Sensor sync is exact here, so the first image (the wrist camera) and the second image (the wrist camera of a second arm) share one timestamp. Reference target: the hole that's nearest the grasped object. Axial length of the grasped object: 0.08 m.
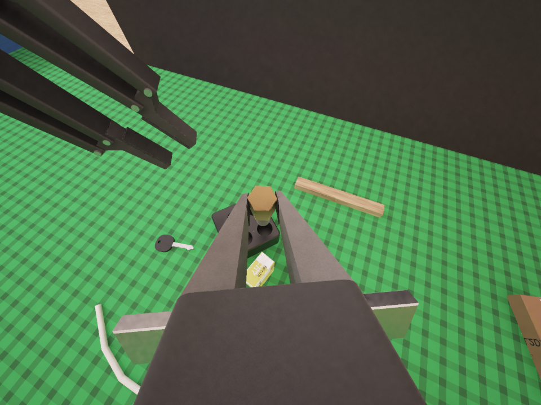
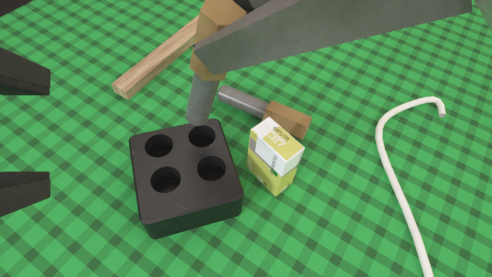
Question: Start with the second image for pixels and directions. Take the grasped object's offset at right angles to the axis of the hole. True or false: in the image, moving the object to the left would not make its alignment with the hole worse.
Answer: False
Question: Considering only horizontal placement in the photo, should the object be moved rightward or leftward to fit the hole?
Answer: It should be moved rightward.
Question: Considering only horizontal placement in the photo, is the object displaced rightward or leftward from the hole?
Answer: It's displaced leftward.
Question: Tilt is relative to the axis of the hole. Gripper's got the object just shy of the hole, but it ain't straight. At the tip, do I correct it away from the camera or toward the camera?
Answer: Toward
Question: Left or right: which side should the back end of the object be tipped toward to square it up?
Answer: Left
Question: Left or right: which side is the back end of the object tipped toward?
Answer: Right
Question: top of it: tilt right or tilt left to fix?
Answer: left
